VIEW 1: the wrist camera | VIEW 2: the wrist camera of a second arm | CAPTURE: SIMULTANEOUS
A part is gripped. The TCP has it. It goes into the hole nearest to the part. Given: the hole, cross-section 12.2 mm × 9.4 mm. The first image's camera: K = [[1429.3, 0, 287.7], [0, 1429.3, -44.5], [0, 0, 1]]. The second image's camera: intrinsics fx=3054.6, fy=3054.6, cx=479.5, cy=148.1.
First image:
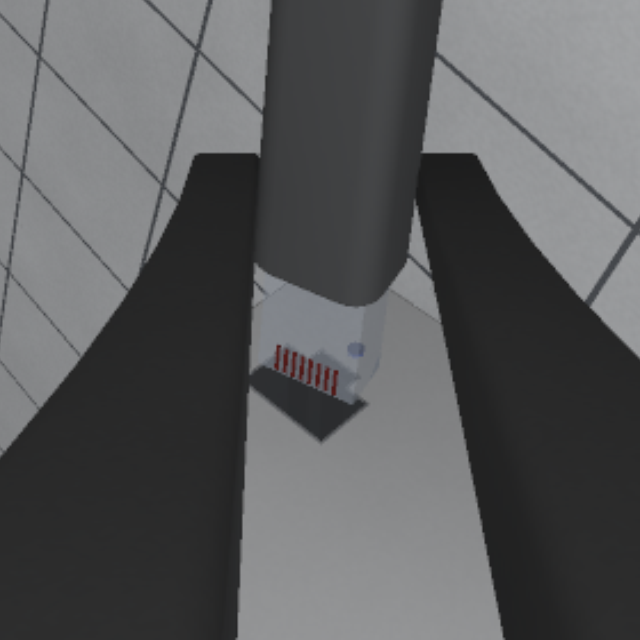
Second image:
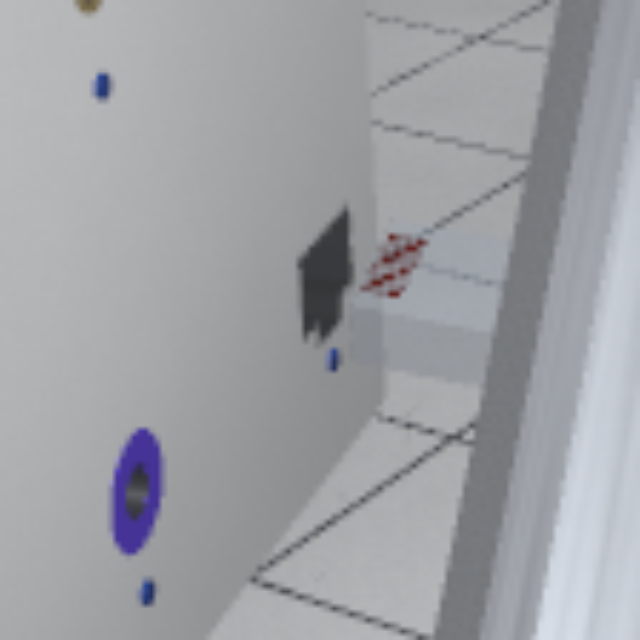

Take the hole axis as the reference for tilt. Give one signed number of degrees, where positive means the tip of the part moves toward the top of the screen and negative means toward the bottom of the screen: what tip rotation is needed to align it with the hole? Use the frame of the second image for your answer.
-5

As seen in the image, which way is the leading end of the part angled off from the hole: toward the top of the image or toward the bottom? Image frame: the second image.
top

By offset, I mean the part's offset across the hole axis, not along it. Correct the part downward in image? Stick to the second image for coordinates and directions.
No

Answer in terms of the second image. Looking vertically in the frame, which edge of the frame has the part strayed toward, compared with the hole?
The bottom edge

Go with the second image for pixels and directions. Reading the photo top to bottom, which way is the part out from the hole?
Toward the bottom

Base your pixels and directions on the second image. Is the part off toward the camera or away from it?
toward
